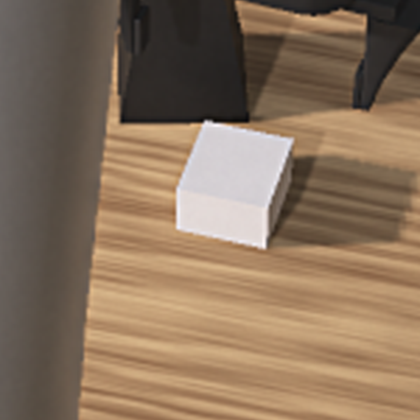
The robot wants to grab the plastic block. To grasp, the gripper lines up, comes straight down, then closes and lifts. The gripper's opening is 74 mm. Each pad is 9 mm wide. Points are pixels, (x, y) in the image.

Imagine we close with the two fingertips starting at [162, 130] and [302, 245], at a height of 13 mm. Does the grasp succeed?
Yes
